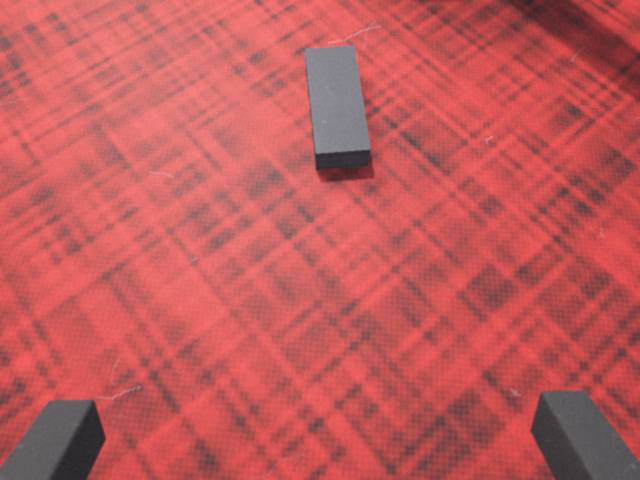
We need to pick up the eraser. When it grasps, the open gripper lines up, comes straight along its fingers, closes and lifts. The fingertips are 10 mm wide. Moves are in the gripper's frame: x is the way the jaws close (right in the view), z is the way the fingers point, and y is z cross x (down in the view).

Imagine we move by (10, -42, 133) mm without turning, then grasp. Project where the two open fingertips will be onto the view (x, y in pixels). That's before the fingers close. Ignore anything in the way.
(241, 71) and (437, 69)

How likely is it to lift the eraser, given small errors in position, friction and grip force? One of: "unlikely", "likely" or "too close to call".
unlikely

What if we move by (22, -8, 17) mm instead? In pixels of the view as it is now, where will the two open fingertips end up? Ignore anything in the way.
(235, 322) and (613, 316)
